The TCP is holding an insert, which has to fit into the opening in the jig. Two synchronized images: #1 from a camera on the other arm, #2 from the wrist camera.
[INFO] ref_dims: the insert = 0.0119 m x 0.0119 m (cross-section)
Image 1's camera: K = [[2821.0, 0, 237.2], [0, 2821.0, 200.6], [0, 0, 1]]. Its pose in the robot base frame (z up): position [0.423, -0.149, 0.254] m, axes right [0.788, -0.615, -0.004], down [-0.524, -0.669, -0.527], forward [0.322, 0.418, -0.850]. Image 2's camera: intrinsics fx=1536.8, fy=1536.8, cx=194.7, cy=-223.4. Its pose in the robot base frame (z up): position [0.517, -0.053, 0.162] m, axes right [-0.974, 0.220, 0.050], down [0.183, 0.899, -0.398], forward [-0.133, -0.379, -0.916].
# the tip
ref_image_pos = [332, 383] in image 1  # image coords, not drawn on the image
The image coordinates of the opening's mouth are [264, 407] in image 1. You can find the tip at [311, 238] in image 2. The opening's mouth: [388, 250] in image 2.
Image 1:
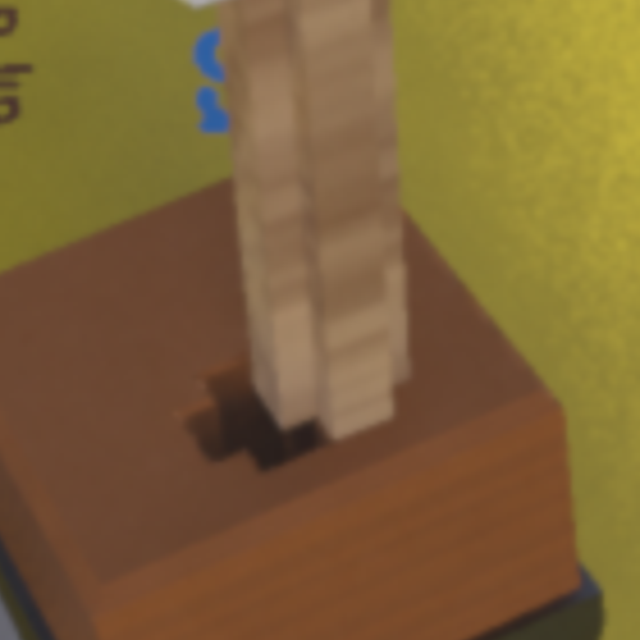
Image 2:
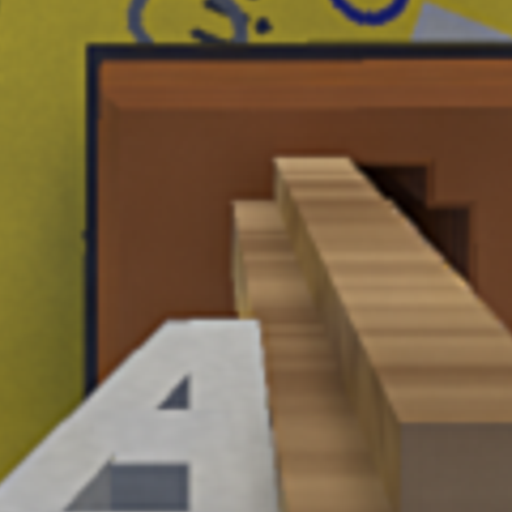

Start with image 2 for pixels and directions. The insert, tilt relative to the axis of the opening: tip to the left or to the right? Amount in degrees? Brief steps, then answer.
Tip at [311, 238]
50 mm back along its center line: [396, 418]
If it were straight, that would be at [456, 459]
The difference has a component of 59.0 px to the left
At about 22.55 px/mm, that's 59.0 / 22.55 = 2.6 mm
Its back end leans asin(2.6 / 50) = 3° that way, so its tip points to the right
Answer: right, 3°
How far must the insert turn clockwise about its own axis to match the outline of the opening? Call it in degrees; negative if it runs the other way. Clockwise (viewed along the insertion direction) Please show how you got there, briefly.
Across its tip, its midline runs from [232, 238] to [389, 238]
Matched to the opening, that would run from [232, 238] to [389, 238]
So it's rolled about 0°
Answer: 0
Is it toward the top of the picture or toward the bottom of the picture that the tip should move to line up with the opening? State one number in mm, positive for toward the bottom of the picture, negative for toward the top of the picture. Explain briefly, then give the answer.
Tip at [311, 238], opening at [388, 250]
Gap along the axis ≈ 0.6 mm
Pushed straight in, it lands at [310, 236]
Its miss has a component of 14.2 px toward the top of the picture
Scale that way ≈ 13.39 px/mm
Offset = 14.2 / 13.39 = 1.1 mm
Answer: +1.1
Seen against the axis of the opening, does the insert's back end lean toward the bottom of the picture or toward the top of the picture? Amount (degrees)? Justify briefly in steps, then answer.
Tip at [311, 238]
50 mm back along its center line: [396, 418]
If it were straight, that would be at [456, 459]
The difference has a component of 41.1 px toward the top of the picture
At about 23.65 px/mm, that's 41.1 / 23.65 = 1.7 mm
Its back end leans asin(1.7 / 50) = 2° that way, so its tip points toward the bottom of the picture
Answer: up, 2°
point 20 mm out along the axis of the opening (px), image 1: [232, 238]
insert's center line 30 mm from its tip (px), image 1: [312, 119]
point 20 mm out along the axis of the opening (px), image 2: [444, 313]
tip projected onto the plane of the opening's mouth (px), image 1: [332, 387]
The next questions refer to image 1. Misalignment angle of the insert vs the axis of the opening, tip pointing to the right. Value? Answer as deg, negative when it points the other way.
-3
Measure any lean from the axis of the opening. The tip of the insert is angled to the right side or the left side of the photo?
It is angled to the left side.
